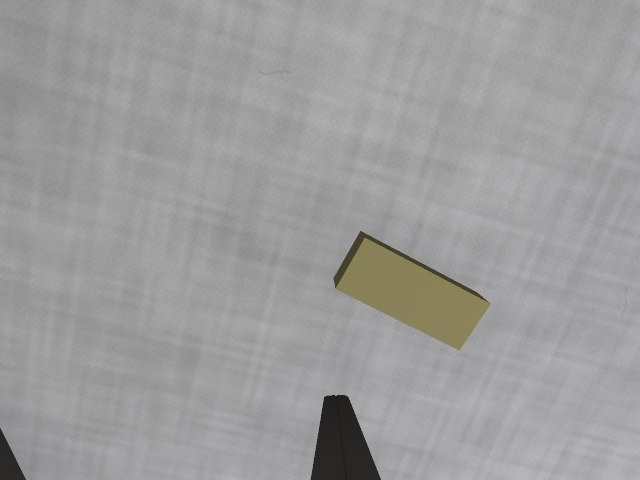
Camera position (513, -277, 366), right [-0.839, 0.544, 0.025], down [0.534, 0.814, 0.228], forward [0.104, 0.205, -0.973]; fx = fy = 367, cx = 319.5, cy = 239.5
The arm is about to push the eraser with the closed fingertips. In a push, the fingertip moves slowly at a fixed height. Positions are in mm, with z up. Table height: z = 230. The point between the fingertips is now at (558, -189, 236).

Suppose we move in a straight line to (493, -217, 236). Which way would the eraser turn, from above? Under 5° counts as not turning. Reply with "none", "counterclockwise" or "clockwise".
counterclockwise

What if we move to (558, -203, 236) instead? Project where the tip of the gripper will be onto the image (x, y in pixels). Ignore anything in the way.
(317, 376)

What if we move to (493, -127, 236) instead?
(544, 432)

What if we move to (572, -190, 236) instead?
(306, 416)
